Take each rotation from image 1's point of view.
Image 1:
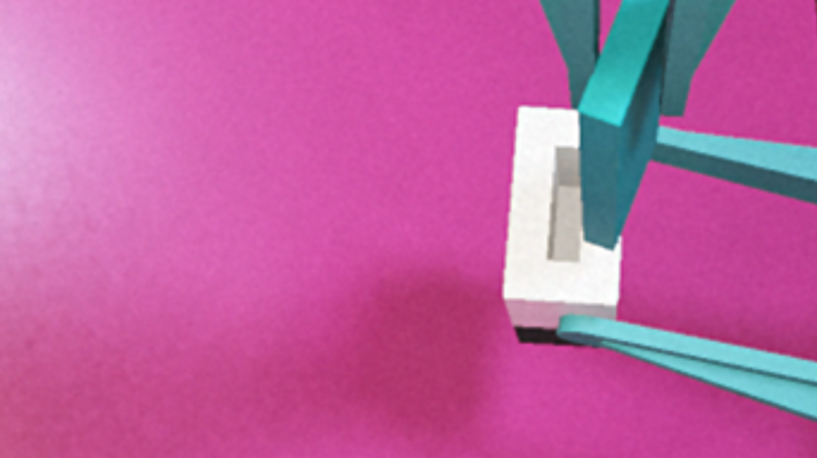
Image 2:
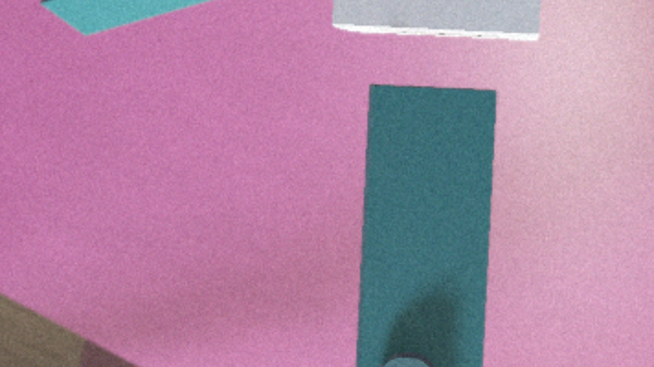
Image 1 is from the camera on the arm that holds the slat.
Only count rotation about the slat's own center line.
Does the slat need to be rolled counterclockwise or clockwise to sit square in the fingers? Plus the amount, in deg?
counterclockwise, 17°
